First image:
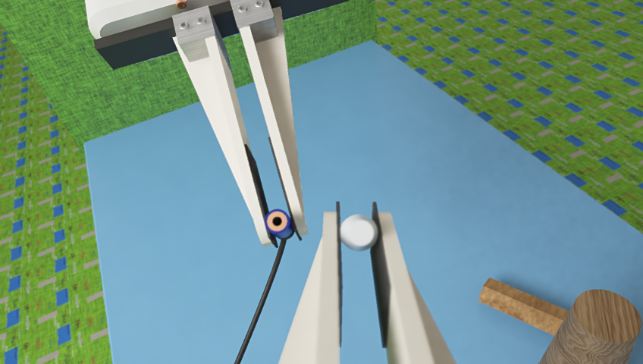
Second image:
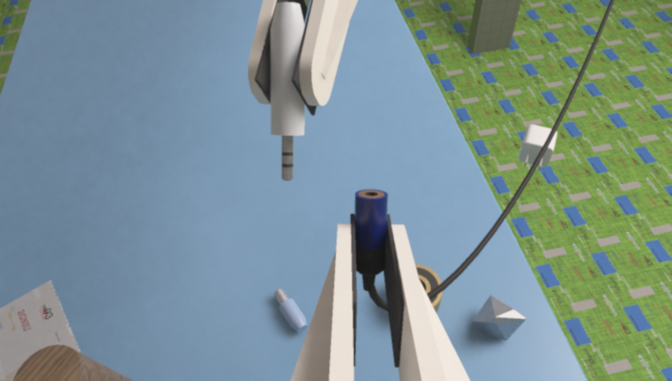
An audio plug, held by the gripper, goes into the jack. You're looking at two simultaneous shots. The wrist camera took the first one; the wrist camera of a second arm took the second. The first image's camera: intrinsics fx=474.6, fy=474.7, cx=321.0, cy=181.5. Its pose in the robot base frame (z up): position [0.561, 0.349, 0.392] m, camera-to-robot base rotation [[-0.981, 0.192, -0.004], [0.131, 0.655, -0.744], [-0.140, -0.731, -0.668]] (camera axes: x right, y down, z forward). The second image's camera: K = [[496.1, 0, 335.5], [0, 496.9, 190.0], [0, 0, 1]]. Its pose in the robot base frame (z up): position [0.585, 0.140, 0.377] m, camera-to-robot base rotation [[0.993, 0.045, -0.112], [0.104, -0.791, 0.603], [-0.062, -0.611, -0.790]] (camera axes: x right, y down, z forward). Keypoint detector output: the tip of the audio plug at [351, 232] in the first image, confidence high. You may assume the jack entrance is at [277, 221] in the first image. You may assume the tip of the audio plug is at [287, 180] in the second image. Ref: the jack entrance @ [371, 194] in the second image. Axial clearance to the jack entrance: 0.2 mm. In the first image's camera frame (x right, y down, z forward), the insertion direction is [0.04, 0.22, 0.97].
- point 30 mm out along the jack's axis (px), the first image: [264, 207]
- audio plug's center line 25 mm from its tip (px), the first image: [355, 232]
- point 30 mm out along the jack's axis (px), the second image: [374, 86]
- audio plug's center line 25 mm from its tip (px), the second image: [287, 97]
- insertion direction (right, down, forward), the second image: [-0.01, 0.95, 0.30]
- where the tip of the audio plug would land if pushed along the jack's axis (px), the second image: [287, 180]
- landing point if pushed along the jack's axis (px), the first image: [351, 232]
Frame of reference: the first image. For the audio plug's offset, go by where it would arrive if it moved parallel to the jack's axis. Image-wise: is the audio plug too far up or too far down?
Too far down
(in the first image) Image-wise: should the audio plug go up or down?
Up
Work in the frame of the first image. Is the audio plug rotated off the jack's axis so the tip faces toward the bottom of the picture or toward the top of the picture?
up
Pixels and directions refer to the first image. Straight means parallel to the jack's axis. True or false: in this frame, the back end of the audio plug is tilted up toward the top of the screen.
False
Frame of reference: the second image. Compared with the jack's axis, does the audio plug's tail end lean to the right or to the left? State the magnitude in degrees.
1° right
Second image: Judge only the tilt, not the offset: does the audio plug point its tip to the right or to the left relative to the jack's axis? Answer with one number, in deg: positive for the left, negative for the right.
1
